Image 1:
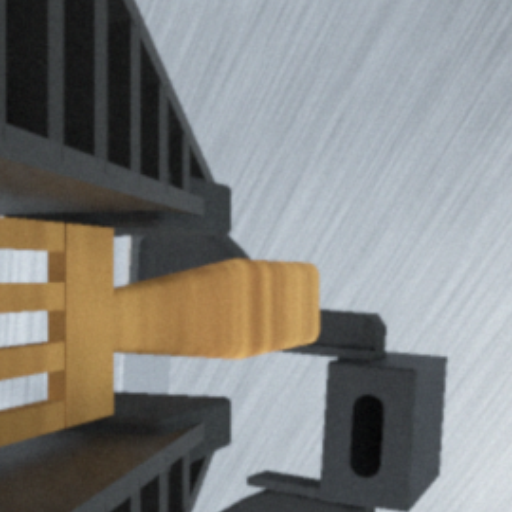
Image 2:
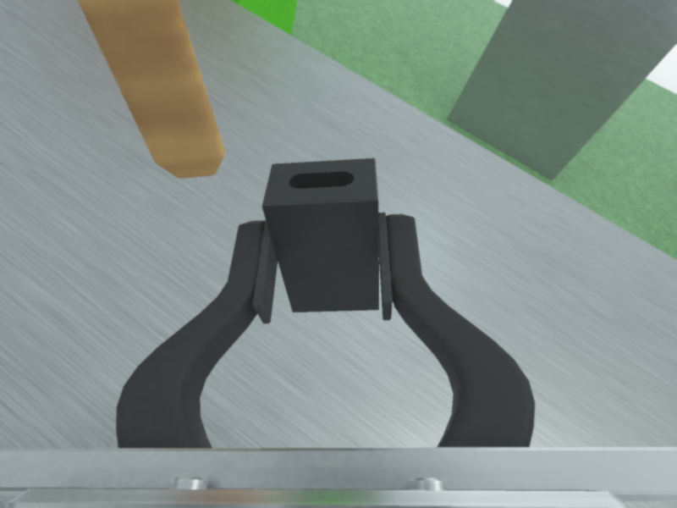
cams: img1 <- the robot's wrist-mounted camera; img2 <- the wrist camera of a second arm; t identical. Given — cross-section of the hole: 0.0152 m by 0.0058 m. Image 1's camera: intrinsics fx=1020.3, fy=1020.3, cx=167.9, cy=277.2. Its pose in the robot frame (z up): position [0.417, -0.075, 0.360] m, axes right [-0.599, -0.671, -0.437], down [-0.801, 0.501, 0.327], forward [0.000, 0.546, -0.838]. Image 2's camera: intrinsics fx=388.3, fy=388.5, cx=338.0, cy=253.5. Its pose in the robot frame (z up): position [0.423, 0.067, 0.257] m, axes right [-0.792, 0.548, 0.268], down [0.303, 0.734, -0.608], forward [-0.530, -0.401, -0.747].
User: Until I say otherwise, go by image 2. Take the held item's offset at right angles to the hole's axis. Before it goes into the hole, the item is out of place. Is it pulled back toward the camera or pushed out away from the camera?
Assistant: Pulled back

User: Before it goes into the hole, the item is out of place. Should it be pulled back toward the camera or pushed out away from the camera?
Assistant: Pushed out

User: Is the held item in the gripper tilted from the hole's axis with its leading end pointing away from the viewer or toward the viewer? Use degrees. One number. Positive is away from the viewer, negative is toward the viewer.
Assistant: 0.0

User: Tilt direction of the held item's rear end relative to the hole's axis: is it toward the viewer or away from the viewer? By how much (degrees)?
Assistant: 0.0°

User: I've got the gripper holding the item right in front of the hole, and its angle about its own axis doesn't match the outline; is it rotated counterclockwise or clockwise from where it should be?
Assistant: It's rotated 3.5° counterclockwise from where it should be.

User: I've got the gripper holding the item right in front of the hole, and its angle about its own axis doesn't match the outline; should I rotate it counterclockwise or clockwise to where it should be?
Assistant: Rotate it 3.5° clockwise.

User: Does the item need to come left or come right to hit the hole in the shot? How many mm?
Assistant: Right, 25.4 mm

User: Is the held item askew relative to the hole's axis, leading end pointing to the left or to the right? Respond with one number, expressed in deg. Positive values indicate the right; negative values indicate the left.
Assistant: -0.9

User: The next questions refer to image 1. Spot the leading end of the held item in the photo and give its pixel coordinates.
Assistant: (312,302)

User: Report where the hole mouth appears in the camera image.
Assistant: (366,436)

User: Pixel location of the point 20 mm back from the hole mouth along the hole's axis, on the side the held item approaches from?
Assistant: (341,451)

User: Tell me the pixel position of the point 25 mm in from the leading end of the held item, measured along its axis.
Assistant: (271,306)

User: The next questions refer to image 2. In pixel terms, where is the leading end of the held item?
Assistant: (196,173)

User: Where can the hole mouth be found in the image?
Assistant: (321,179)

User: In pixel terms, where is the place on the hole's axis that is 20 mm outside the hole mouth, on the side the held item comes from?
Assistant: (309,95)

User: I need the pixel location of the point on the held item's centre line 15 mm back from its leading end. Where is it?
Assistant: (168,101)

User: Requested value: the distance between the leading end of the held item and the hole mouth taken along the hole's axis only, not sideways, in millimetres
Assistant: 9.8

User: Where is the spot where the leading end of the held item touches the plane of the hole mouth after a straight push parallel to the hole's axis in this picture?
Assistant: (212,210)

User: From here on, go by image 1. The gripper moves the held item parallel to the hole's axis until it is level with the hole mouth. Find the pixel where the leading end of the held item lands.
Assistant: (325,301)

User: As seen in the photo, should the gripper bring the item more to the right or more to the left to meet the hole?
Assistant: It should bring it more to the right.
